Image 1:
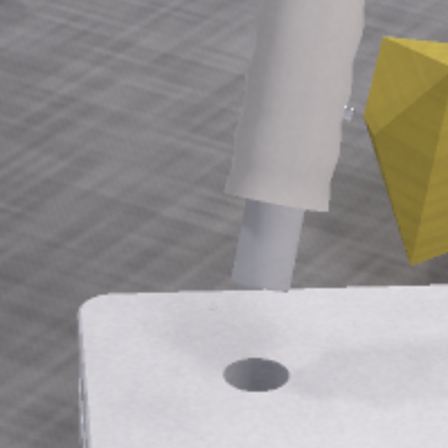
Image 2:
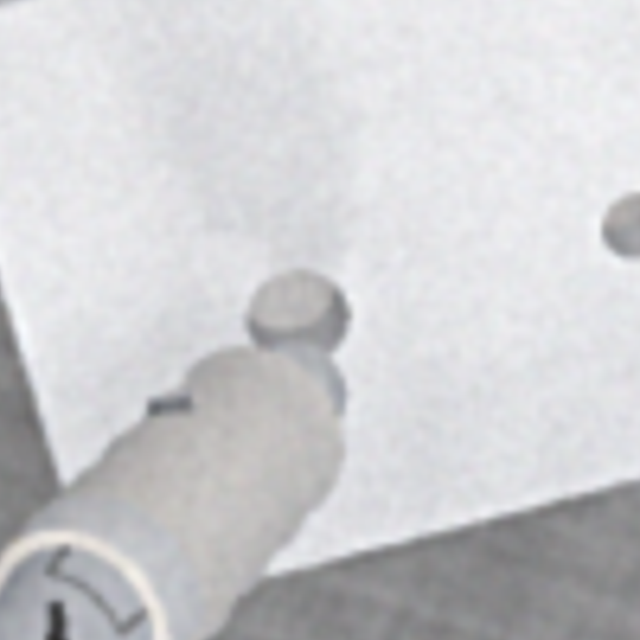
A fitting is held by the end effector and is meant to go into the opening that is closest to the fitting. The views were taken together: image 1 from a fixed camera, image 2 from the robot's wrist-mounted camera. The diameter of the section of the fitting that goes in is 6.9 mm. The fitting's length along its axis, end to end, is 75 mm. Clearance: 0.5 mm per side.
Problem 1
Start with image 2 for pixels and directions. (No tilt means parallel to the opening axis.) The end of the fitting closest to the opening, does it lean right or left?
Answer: It leans right.

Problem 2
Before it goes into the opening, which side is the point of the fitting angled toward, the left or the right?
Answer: It's angled toward the right.

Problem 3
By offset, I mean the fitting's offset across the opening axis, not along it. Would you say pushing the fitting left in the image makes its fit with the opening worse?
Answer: Yes

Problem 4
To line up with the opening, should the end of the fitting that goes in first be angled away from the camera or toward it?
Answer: toward

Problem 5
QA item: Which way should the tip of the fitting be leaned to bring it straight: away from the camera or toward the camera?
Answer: The tip should be leaned 13.9° toward the camera.
